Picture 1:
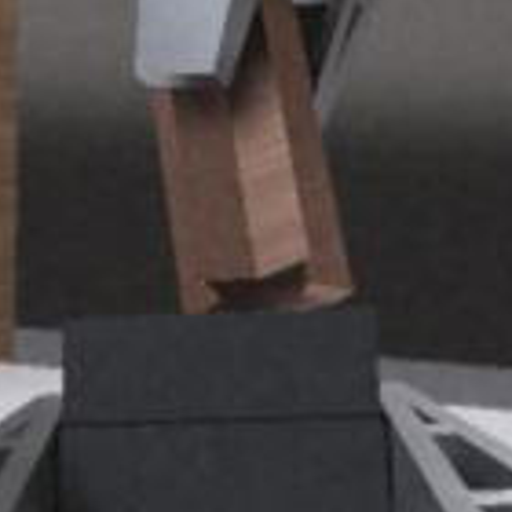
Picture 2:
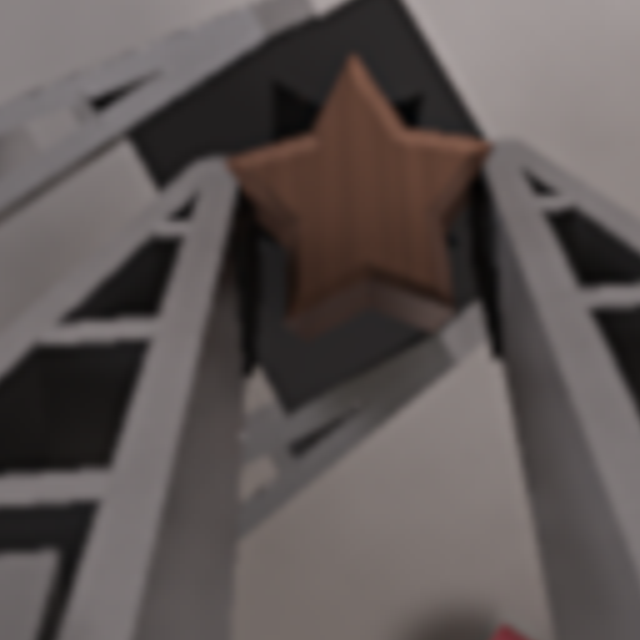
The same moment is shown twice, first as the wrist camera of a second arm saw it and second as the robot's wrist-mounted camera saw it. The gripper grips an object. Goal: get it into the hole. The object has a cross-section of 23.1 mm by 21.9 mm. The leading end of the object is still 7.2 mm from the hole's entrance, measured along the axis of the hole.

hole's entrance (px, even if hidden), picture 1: (220, 360)
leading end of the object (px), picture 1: (266, 306)
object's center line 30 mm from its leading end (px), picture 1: (233, 114)
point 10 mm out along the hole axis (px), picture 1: (217, 289)
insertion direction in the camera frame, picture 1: [0.03, 0.92, -0.39]
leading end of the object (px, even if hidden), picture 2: (365, 246)
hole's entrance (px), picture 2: (338, 192)
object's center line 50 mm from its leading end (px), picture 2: (362, 203)
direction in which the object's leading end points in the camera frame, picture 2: [0.02, 0.23, 0.97]
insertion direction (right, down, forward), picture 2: [0.00, 0.11, 0.99]
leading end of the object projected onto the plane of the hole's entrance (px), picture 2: (364, 243)
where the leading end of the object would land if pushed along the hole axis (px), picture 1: (269, 357)

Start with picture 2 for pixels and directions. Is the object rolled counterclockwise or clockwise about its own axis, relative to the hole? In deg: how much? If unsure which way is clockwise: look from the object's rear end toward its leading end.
clockwise, 26.9°

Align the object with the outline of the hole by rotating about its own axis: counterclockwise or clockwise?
counterclockwise

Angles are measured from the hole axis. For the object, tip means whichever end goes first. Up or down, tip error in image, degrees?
Down 7.2°

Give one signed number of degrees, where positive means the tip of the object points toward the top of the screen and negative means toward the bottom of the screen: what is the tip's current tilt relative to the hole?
-7.2

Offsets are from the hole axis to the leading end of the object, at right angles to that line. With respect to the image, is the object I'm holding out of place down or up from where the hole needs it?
down

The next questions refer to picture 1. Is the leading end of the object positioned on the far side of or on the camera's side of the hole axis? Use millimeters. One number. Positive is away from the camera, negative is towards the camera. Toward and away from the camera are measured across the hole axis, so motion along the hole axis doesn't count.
-0.2
